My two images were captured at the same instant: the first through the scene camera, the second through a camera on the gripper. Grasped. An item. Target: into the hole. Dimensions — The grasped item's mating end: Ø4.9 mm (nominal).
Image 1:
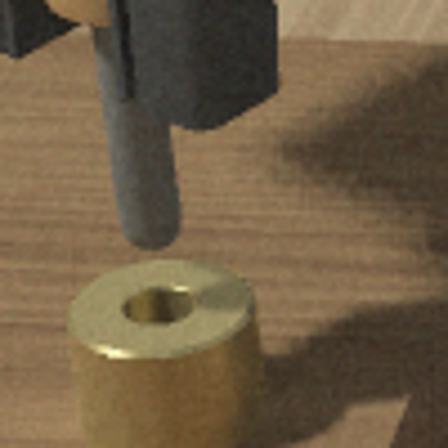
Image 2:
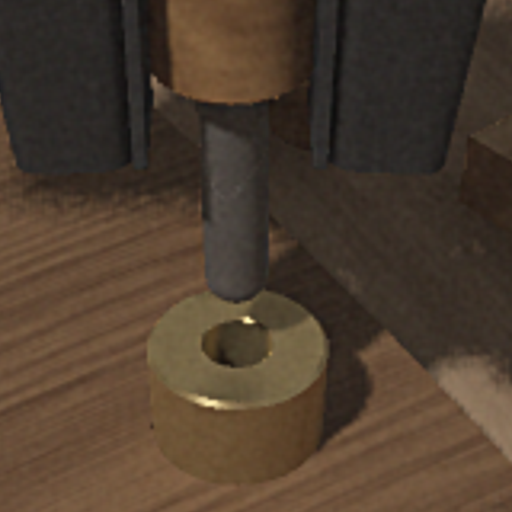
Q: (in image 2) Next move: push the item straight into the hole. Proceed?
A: Yes. It's lined up and straight, so push it straight in.

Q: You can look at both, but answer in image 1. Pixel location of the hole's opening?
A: (160, 305)

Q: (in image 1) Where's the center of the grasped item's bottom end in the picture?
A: (154, 246)

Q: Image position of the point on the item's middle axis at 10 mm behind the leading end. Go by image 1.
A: (138, 133)

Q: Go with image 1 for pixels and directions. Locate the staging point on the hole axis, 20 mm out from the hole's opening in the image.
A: (131, 79)

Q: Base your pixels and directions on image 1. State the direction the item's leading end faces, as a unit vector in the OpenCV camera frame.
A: [0.11, 0.80, 0.59]

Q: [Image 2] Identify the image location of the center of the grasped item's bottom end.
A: (237, 295)

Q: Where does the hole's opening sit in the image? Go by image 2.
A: (237, 342)

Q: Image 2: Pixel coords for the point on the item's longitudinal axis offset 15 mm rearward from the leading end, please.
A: (234, 146)

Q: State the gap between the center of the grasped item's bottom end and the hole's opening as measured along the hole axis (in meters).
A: 0.005

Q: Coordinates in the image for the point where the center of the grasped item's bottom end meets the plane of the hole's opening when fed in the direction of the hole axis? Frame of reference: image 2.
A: (237, 340)

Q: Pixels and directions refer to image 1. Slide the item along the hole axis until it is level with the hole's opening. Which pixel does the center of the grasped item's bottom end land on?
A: (161, 304)
